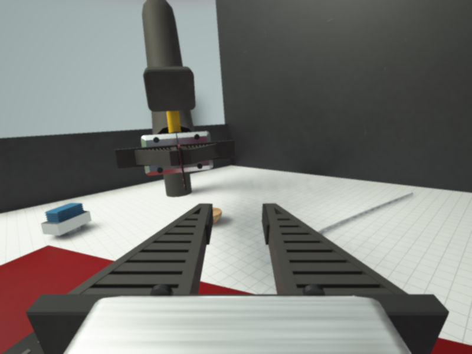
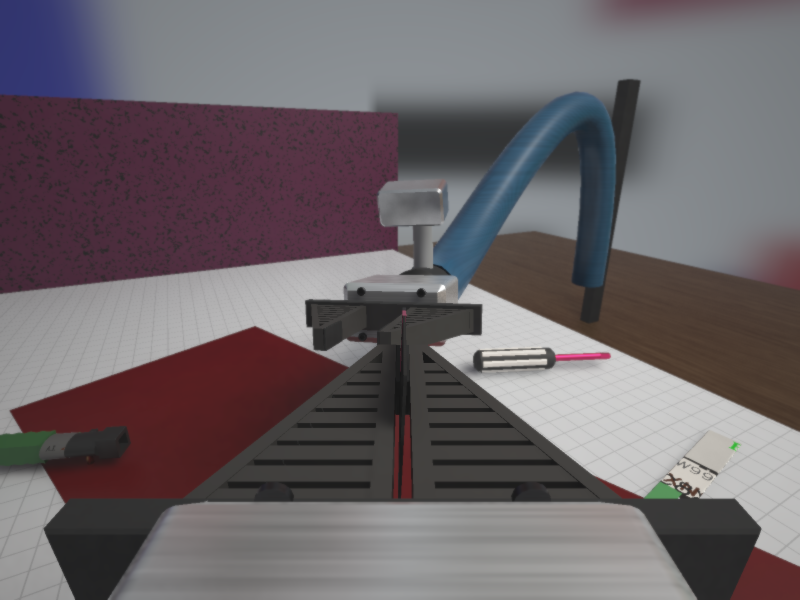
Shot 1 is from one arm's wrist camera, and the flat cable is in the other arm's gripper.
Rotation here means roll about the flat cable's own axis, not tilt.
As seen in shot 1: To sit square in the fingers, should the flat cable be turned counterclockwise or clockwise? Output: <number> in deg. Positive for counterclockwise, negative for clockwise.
-3
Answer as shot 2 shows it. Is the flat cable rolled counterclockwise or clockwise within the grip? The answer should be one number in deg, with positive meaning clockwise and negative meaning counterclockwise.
3
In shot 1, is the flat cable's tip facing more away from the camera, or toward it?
Toward
